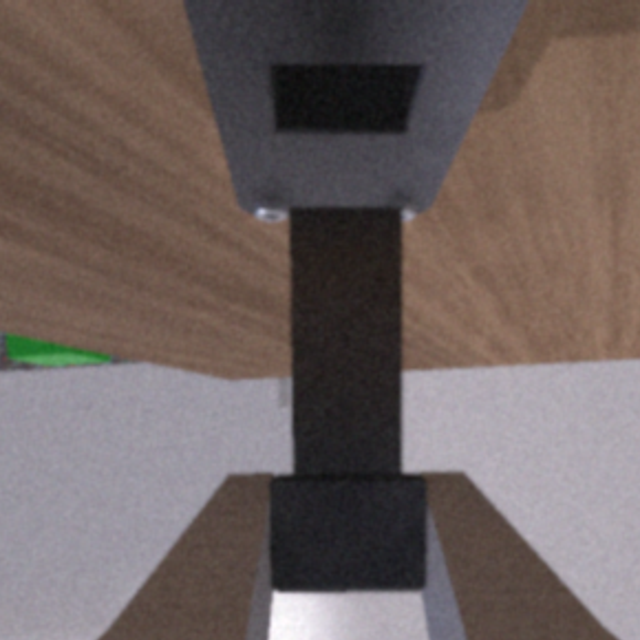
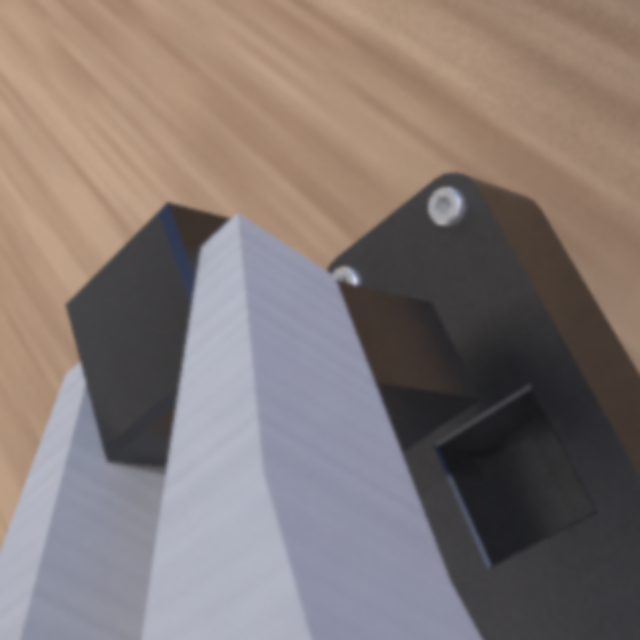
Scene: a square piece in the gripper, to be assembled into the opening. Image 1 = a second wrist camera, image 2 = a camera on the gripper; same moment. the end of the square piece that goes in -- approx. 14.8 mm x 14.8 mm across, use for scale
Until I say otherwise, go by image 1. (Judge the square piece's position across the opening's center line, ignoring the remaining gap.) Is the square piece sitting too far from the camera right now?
Yes
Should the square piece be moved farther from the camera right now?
No
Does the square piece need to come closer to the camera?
Yes.
